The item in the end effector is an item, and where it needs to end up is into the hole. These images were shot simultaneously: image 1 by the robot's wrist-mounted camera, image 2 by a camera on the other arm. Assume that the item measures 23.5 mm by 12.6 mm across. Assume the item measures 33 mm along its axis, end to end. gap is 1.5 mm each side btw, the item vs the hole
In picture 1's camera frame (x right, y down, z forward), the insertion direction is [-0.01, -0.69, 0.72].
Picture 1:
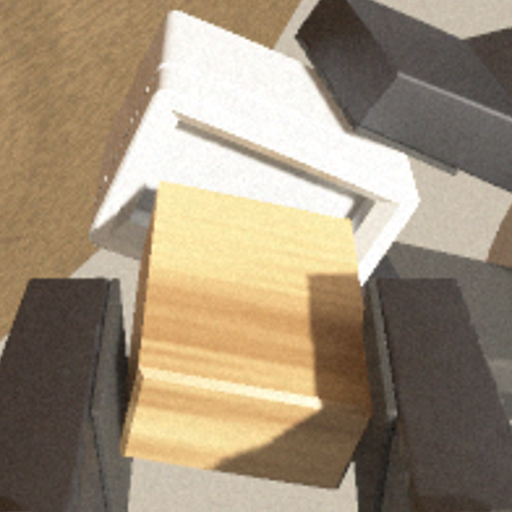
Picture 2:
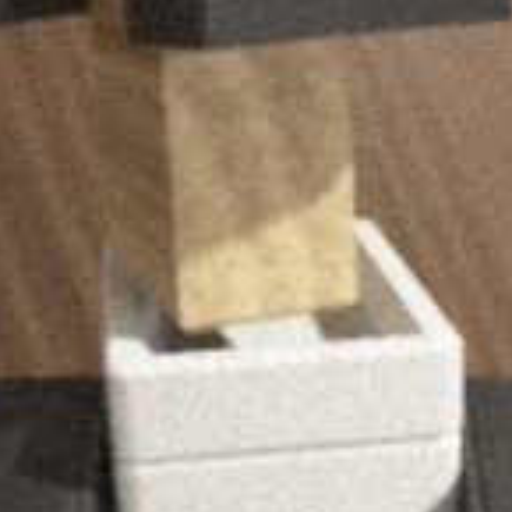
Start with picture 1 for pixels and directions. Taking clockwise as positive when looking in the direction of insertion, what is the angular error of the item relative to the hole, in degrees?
-12°
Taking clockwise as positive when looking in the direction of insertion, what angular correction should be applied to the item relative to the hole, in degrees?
12°
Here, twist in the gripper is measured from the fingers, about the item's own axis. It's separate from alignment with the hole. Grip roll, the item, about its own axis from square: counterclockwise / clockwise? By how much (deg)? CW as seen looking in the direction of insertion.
14° clockwise
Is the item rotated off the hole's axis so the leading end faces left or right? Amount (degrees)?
1° right
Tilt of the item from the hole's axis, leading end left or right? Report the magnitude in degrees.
1° right
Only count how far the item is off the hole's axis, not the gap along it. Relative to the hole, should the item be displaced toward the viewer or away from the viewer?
Toward the viewer
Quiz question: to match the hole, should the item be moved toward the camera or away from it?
Toward it
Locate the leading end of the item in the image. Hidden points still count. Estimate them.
[243, 238]
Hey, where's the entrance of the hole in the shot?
[252, 219]
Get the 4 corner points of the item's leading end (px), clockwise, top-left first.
[164, 182], [343, 220], [317, 290], [146, 256]
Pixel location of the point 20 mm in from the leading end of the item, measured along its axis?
[244, 348]
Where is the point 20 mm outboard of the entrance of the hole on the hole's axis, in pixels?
[256, 327]
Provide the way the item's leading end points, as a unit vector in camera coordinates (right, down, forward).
[0.00, -0.69, 0.72]
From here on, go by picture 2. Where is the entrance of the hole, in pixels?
[258, 281]
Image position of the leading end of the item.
[223, 280]
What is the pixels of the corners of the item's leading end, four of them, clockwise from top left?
[120, 257], [249, 238], [344, 309], [189, 332]
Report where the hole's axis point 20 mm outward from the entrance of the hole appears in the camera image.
[247, 20]
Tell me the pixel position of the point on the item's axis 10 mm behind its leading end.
[214, 151]
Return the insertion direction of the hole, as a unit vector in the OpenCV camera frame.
[0.04, 0.88, 0.47]
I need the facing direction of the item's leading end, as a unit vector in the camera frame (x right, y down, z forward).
[0.05, 0.88, 0.46]
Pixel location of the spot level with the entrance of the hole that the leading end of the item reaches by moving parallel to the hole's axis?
[223, 284]
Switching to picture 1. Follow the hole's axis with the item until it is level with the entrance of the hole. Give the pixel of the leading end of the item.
[243, 236]
